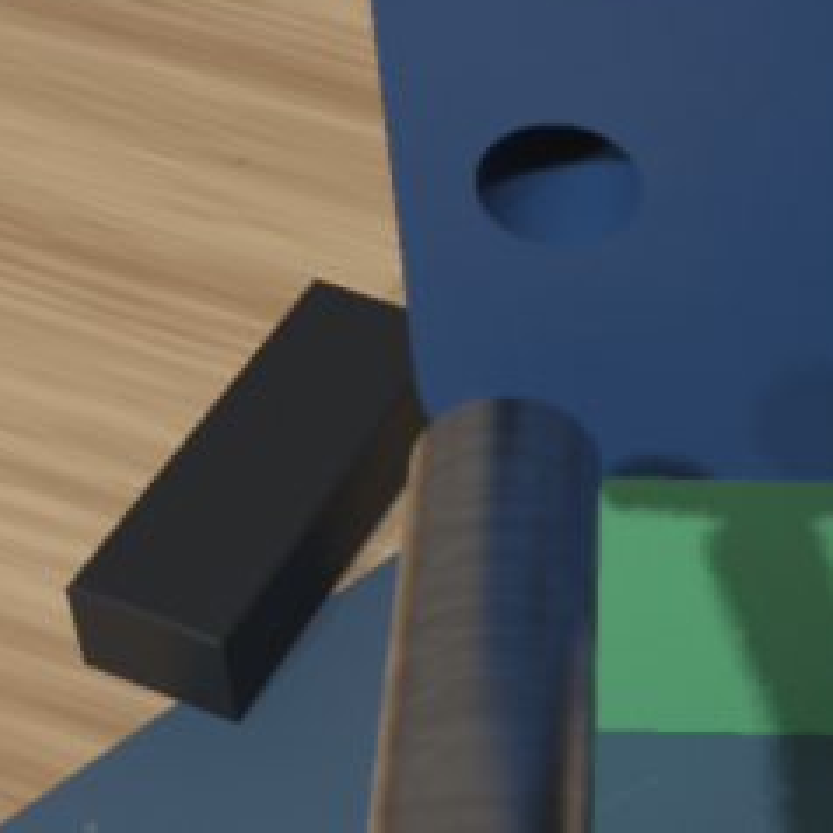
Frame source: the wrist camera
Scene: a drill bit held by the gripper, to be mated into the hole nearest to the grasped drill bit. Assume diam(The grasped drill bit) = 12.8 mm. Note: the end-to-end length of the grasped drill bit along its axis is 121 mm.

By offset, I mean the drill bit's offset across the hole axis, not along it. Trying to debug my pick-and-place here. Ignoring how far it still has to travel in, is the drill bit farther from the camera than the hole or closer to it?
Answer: Closer

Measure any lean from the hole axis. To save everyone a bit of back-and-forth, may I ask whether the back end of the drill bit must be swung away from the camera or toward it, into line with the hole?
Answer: Away

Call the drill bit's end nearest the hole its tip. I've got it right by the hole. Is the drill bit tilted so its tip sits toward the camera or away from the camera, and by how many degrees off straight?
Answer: Tip away from the camera, 7°

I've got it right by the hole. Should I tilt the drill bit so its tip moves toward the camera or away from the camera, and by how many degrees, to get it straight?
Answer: Tip toward the camera, 7°

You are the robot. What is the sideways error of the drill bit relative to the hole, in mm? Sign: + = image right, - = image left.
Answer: -0.7 mm

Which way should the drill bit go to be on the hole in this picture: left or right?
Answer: right

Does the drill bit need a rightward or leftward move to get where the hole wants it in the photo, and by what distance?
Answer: Rightward, 0.7 mm

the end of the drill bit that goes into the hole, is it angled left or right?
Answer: left
